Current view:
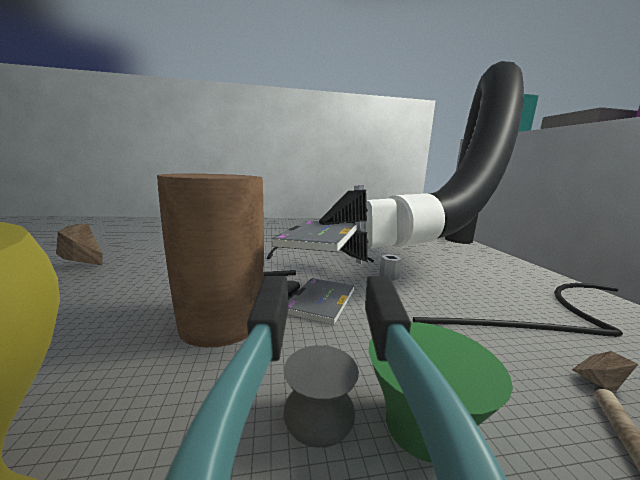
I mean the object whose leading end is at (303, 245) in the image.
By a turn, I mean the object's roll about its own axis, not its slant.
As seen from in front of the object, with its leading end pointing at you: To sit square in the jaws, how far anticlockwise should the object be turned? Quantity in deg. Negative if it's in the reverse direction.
4
